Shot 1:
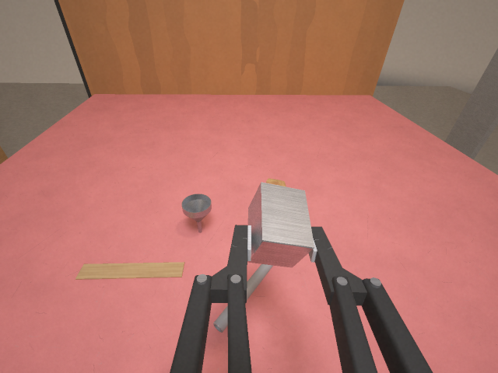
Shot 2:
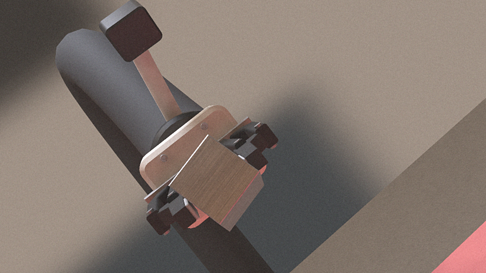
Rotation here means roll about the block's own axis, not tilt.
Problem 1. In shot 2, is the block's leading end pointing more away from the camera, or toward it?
toward
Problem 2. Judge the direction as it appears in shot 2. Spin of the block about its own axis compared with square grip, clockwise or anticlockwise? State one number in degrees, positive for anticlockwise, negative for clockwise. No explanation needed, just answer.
15
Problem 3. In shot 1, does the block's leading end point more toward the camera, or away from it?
away
